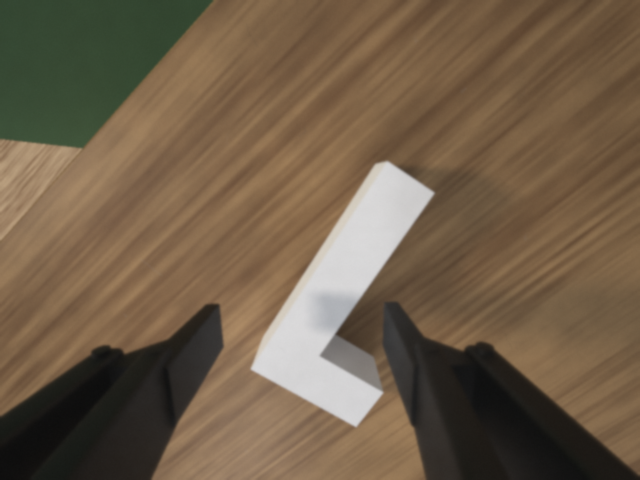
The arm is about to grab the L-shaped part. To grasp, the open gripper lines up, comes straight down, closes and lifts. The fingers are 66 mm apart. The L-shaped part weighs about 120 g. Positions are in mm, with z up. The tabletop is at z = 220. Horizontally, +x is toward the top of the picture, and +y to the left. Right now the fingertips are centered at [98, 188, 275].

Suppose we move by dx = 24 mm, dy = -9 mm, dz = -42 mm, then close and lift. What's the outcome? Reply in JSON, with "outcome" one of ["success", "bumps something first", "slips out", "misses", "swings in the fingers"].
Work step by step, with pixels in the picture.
Open fingertips: [261, 246] and [386, 244]
Their height above the table: 13 mm
Way in: a finger hits the L-shaped part at [405, 231].
Answer: {"outcome": "bumps something first"}

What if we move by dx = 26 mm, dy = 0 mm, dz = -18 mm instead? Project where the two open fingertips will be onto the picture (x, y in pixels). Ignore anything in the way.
[231, 253] and [378, 251]

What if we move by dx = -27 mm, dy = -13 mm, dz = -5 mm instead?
[257, 375] and [407, 374]

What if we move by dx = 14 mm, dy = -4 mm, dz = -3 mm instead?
[232, 291] and [393, 289]
